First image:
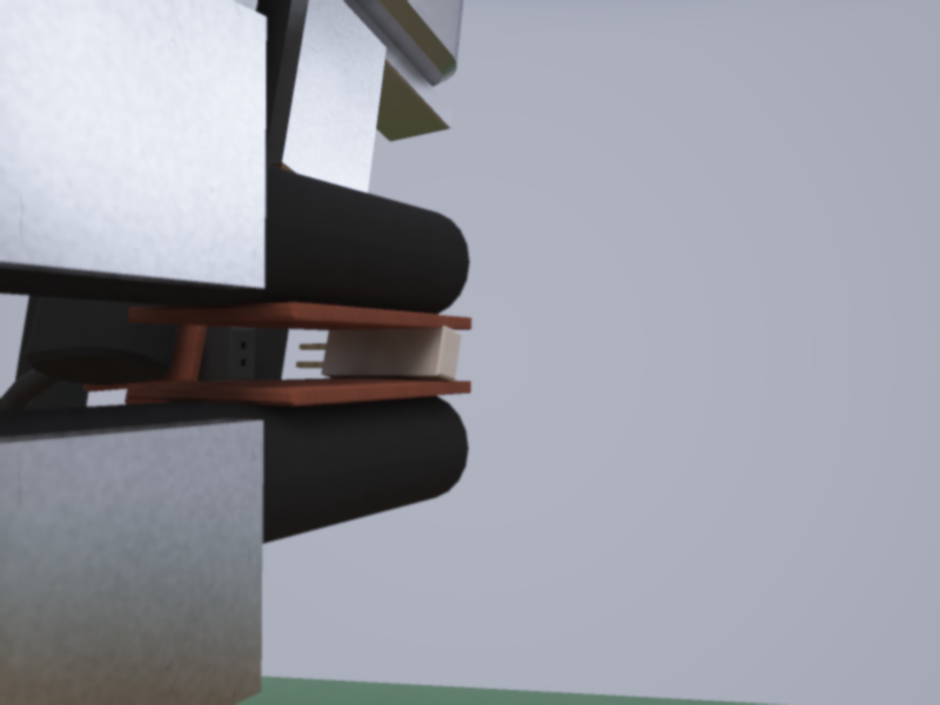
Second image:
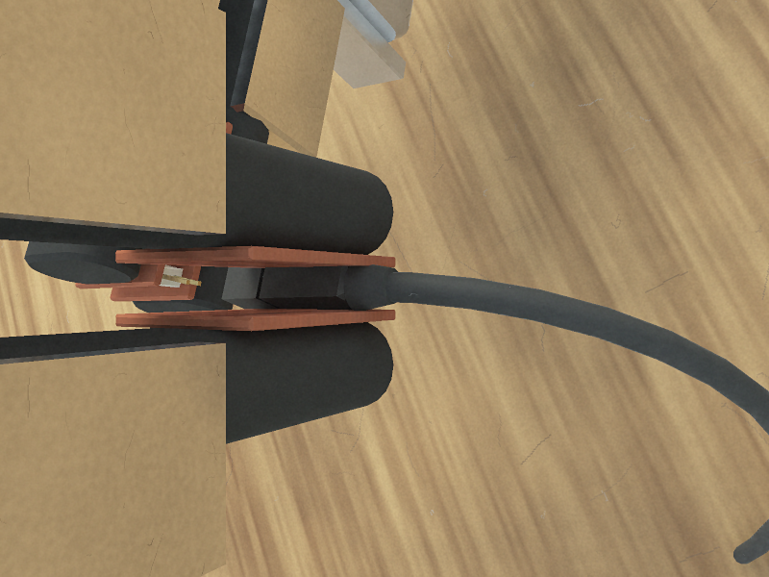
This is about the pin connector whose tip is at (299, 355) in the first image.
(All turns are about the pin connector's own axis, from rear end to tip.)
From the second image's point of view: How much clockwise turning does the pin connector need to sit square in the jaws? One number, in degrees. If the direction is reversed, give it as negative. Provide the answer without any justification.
13
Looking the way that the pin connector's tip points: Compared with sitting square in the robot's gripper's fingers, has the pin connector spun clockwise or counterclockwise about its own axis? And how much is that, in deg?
Clockwise, 13°
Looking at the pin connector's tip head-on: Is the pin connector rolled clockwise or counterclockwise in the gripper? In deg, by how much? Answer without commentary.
Counterclockwise, 13°
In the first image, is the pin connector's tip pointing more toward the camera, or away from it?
Away
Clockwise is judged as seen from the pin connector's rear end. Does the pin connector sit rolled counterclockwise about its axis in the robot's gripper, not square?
No
